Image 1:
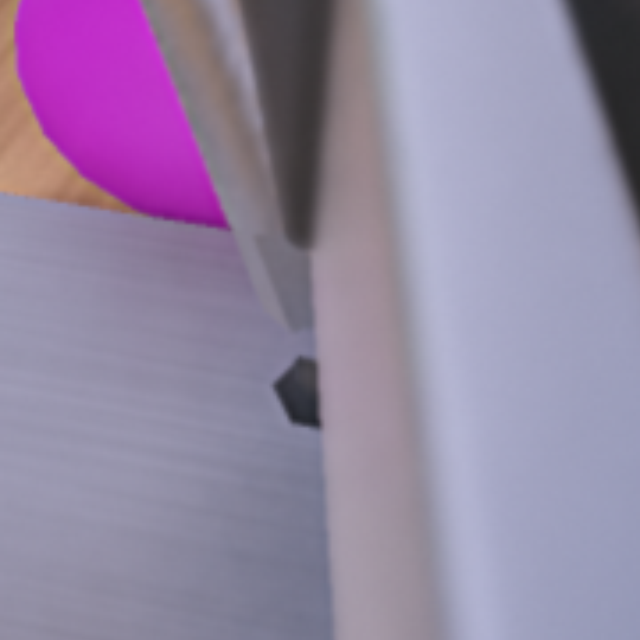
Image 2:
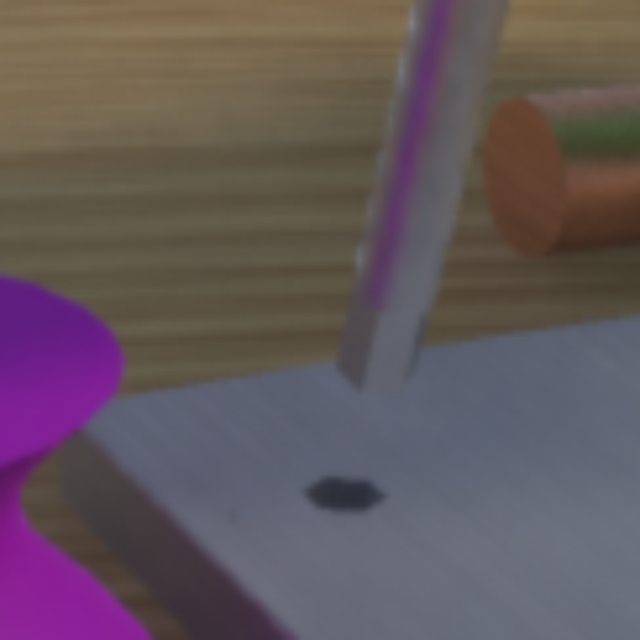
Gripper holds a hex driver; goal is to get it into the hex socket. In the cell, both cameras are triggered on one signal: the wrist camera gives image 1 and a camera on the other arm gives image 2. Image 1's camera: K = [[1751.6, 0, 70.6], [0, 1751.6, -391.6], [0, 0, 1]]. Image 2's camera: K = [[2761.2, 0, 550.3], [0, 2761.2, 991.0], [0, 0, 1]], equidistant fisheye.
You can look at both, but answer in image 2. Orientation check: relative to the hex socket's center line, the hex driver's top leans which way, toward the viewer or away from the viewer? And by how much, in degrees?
20° toward
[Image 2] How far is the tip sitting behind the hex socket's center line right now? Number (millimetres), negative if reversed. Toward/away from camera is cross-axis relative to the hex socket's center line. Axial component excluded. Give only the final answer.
-0.2
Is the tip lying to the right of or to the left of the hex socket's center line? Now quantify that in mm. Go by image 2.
2.2 mm right
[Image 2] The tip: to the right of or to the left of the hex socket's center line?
Right
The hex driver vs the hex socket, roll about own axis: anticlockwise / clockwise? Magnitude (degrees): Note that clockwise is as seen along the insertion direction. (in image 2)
14° anticlockwise
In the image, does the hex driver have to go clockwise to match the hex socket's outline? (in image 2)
Yes.
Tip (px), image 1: (310, 302)
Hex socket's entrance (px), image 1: (319, 393)
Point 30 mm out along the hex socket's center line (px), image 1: (343, 111)
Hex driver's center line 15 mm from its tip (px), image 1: (250, 148)
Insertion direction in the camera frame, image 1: [0.00, 0.89, 0.45]
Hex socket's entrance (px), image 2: (344, 494)
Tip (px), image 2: (375, 372)
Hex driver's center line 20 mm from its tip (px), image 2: (415, 197)
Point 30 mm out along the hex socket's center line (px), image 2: (359, 176)
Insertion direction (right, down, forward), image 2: [-0.08, 0.81, 0.58]
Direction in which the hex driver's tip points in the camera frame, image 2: [-0.21, 0.56, 0.80]
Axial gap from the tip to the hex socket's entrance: 12.1 mm
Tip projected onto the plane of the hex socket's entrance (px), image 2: (368, 496)
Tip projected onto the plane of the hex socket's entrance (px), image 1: (301, 409)
